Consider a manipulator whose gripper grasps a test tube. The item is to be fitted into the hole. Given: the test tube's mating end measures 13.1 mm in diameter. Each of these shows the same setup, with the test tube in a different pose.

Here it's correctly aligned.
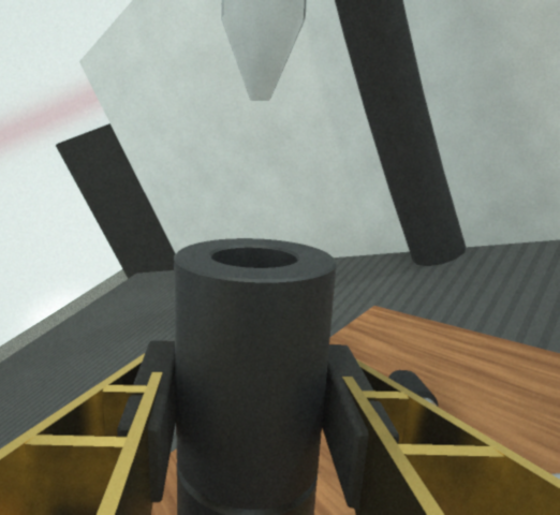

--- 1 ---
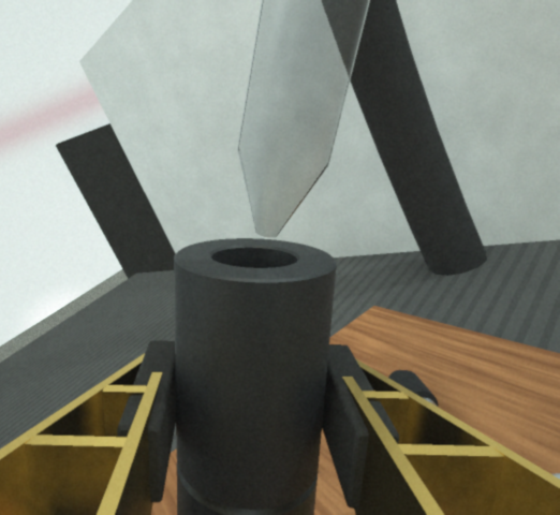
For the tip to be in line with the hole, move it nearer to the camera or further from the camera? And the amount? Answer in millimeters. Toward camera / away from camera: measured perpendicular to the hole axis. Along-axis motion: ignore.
Further, 10.2 mm
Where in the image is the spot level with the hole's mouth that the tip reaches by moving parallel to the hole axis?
(264, 272)

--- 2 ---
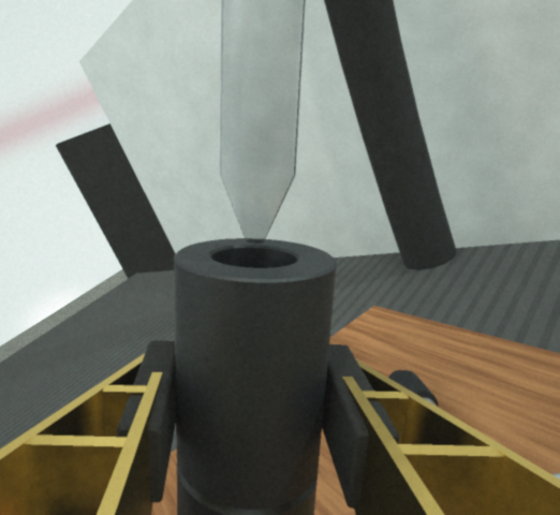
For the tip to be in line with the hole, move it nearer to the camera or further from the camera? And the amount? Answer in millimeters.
Nearer, 0.7 mm
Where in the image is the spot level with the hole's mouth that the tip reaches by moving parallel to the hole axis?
(254, 254)

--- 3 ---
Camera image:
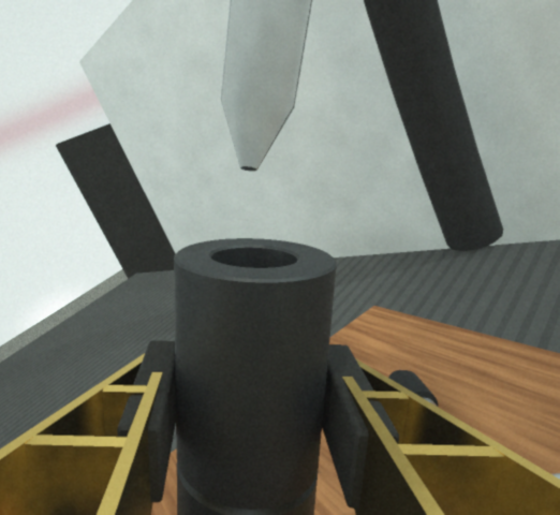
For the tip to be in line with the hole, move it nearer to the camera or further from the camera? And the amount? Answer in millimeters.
Nearer, 7.7 mm
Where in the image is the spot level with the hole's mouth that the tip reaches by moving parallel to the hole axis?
(246, 245)

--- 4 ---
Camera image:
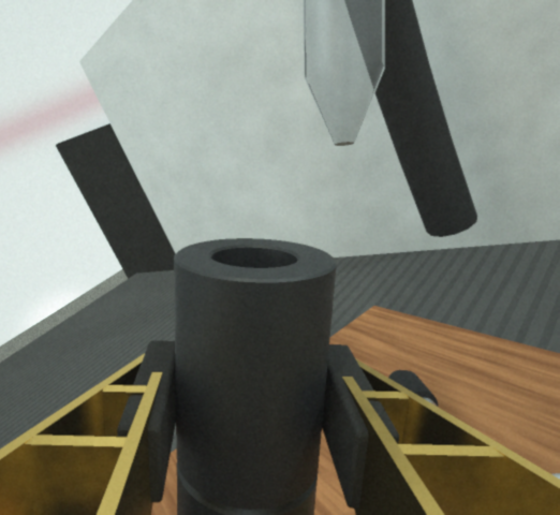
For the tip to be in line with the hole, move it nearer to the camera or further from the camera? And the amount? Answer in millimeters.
Nearer, 4.7 mm
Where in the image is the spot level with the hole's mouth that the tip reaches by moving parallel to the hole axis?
(334, 253)

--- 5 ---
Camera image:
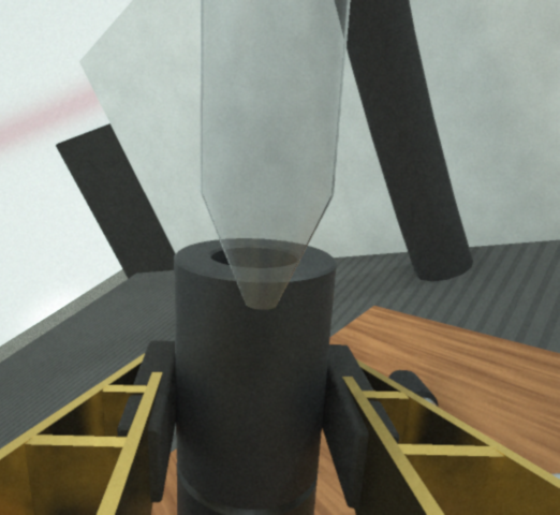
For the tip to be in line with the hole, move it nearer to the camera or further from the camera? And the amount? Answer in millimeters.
Further, 31.6 mm
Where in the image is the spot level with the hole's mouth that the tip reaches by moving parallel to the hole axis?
(259, 329)

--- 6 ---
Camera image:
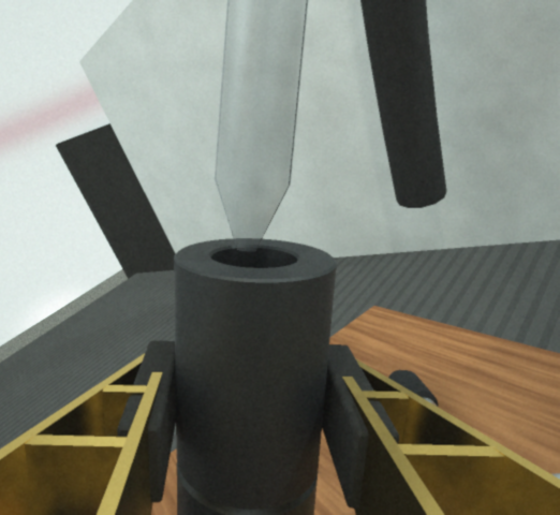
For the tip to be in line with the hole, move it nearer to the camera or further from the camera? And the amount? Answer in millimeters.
Further, 1.4 mm
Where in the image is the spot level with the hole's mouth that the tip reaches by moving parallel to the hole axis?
(246, 256)

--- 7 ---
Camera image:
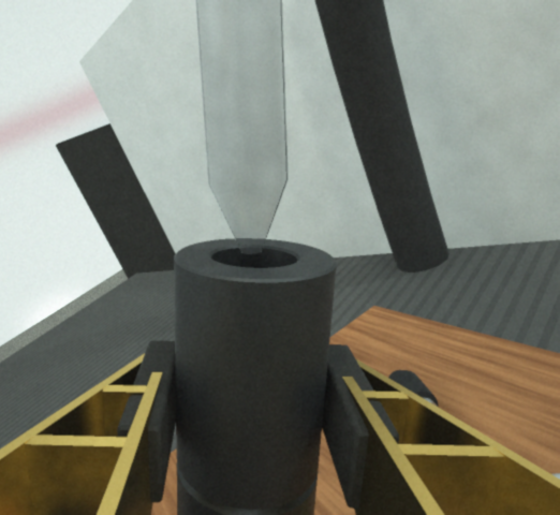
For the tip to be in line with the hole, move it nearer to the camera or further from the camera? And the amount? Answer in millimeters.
Further, 3.9 mm
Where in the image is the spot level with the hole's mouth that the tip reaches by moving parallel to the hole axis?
(251, 260)
